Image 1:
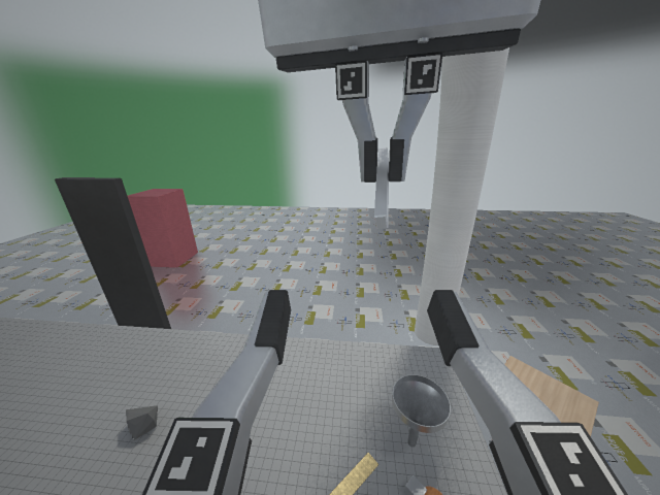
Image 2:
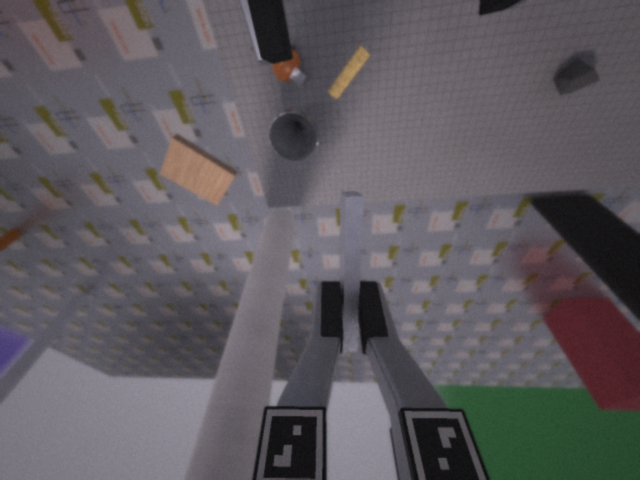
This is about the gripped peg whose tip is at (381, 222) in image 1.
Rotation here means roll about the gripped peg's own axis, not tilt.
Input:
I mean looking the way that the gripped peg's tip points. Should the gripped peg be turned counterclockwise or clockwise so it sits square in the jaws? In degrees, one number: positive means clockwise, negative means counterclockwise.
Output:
-8
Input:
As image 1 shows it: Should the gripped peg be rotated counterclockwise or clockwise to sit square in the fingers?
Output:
clockwise
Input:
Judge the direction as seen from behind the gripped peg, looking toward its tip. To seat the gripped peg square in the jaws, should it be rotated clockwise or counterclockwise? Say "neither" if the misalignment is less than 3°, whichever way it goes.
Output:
counterclockwise
